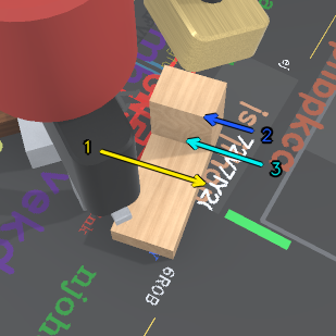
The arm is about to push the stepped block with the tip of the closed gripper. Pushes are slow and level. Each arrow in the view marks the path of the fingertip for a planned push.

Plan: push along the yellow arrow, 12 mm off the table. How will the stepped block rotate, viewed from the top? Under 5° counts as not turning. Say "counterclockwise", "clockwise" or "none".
counterclockwise
